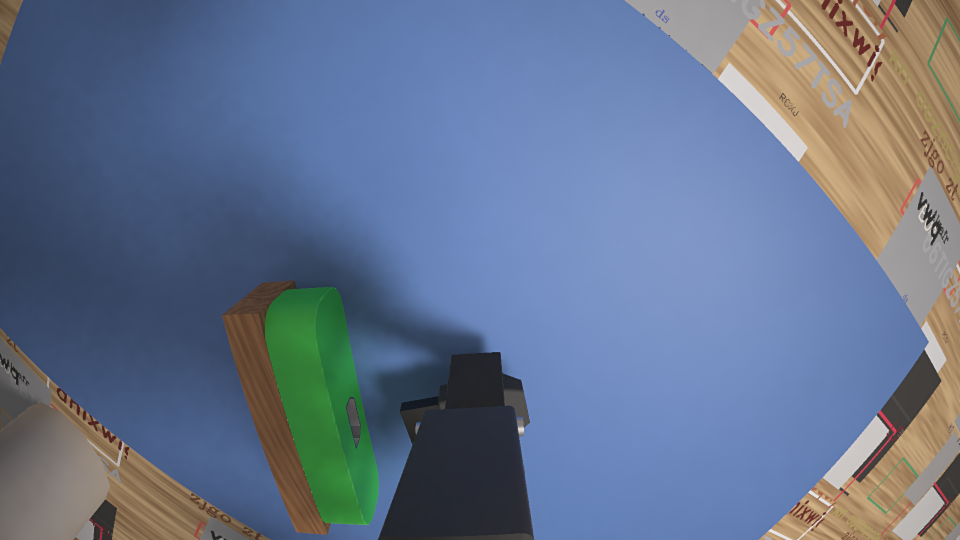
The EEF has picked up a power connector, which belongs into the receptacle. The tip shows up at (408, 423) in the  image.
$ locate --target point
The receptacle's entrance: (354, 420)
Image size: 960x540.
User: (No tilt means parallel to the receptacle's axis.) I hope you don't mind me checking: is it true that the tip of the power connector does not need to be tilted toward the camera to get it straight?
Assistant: No
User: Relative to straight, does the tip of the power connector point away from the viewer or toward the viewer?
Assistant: away
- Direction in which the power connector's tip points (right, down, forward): [-0.98, 0.21, 0.04]
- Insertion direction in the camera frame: [-1.00, 0.07, 0.02]
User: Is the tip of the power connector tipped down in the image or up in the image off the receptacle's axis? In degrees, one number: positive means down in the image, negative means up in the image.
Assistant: 8
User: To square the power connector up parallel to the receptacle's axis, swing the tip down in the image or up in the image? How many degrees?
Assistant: Up, 8°
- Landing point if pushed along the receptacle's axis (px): (352, 424)
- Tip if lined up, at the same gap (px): (409, 419)
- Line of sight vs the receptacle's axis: 73°
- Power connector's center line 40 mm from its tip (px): (517, 403)
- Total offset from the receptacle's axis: 3 mm
